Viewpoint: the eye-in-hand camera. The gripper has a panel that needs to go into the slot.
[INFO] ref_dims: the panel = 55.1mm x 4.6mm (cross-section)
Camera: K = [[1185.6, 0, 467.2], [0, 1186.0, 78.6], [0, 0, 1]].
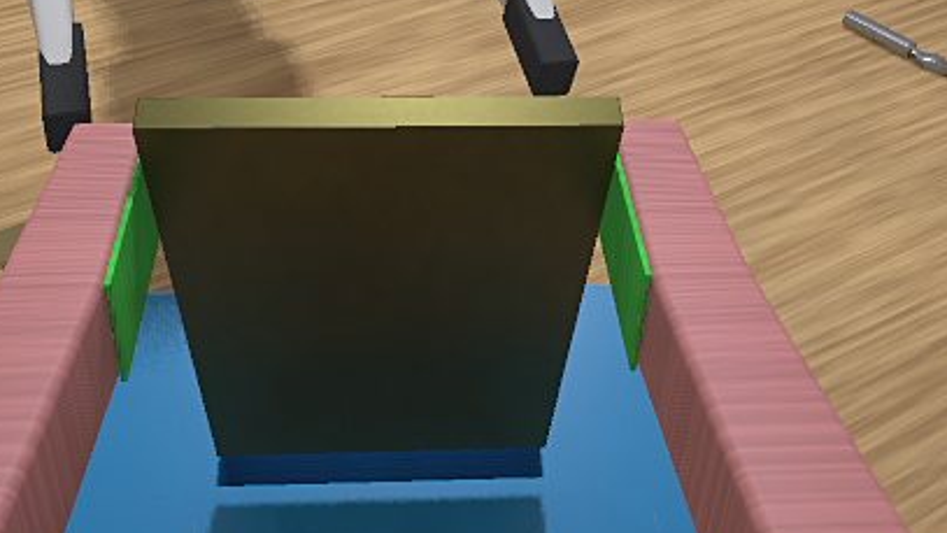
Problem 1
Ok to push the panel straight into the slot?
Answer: Yes. It's lined up and straight, so guide it straight in.
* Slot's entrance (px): (381, 463)
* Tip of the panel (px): (382, 439)
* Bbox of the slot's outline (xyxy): [216, 442, 542, 485]
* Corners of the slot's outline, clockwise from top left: (219, 450), (539, 442), (542, 476), (216, 485)
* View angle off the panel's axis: 23.8°
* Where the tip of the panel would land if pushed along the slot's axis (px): (382, 463)
